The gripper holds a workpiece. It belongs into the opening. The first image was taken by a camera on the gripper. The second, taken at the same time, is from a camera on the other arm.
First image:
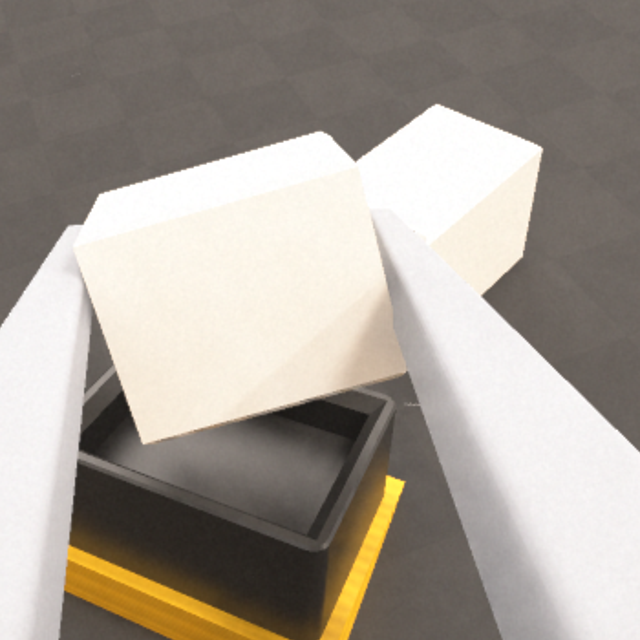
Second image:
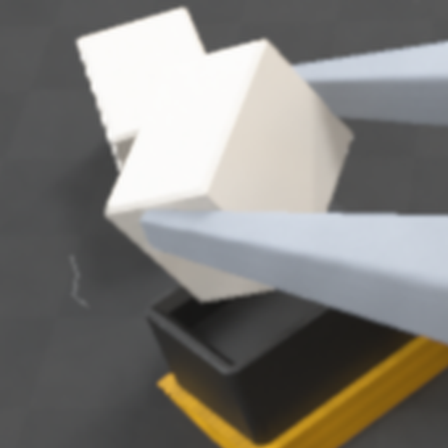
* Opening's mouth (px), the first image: [223, 419]
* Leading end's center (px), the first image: [268, 374]
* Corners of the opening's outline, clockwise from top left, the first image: [160, 340], [370, 404], [307, 523], [68, 435]
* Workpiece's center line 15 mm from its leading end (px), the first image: [240, 277]
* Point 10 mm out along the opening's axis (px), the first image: [223, 364]
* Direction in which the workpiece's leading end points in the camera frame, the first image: [0.27, 0.92, 0.29]
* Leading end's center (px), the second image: [281, 219]
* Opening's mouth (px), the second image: [277, 276]
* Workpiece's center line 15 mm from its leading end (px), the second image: [232, 171]
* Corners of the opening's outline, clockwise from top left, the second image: [163, 305], [315, 205], [391, 248], [234, 356]
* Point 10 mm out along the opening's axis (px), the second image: [260, 235]
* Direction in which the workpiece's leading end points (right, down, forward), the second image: [0.51, 0.58, 0.64]
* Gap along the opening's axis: 8.7 mm
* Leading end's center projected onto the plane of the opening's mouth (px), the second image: [294, 255]
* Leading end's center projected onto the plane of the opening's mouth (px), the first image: [267, 421]
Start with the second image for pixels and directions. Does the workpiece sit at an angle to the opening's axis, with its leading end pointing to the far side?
Yes
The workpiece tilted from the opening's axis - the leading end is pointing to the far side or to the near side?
Far side
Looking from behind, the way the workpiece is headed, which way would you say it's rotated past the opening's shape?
Counterclockwise.
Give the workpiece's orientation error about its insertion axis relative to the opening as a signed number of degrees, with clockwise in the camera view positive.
-30°
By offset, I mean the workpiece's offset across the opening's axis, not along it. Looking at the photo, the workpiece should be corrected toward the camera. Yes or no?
Yes
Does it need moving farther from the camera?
No.
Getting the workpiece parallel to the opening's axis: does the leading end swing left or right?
Left
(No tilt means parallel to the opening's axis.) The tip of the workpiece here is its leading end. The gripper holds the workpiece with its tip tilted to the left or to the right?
The tip is tilted to the right.
